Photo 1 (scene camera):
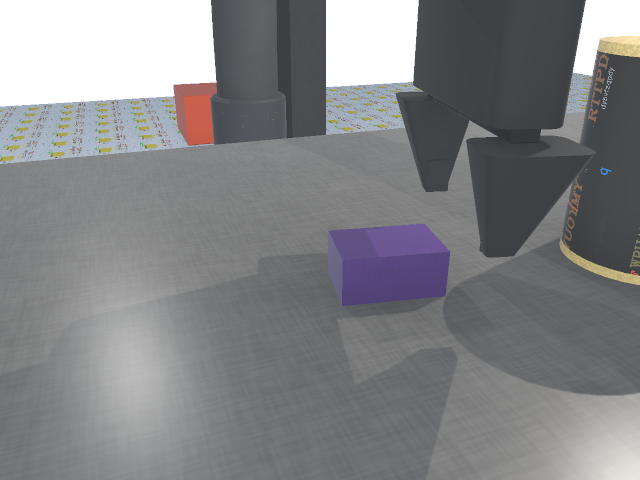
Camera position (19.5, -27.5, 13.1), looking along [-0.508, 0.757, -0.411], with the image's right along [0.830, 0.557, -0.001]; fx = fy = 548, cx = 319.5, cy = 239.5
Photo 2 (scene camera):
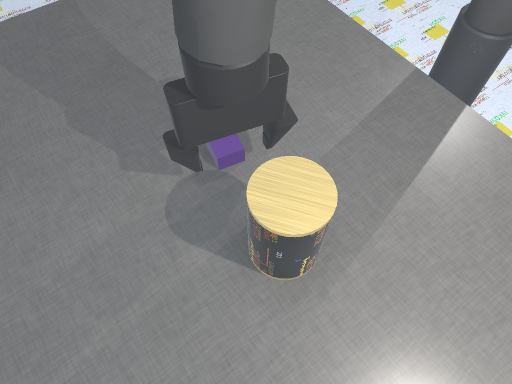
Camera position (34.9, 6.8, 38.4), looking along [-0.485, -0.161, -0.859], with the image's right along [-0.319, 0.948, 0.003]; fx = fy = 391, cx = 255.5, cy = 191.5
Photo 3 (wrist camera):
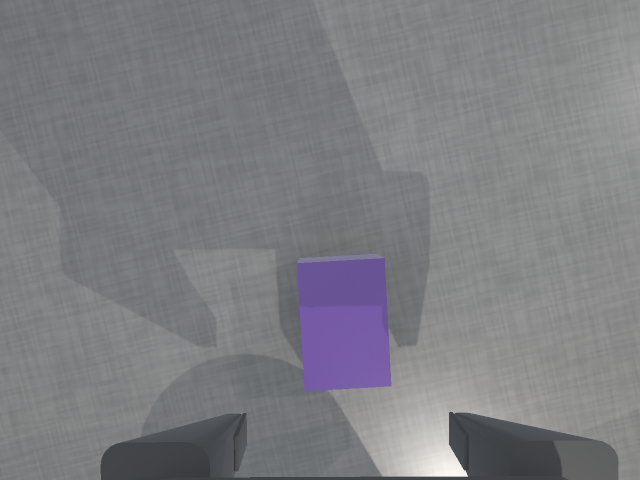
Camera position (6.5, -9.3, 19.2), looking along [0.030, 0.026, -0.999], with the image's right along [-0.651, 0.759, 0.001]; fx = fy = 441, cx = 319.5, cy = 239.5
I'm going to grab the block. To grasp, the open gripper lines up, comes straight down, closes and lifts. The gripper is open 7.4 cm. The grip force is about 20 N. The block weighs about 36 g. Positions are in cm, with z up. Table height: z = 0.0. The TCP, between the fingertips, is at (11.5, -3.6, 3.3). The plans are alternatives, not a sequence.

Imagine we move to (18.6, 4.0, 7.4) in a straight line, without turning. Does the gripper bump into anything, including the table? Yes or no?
Yes

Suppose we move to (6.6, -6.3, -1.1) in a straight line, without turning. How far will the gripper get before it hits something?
About 5.5 cm

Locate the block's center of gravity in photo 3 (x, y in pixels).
(342, 318)

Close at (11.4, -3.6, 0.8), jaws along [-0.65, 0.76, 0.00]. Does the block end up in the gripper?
No.

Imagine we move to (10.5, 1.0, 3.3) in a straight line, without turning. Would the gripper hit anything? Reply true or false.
false

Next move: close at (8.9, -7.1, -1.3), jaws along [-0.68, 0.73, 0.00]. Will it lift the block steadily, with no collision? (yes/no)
no
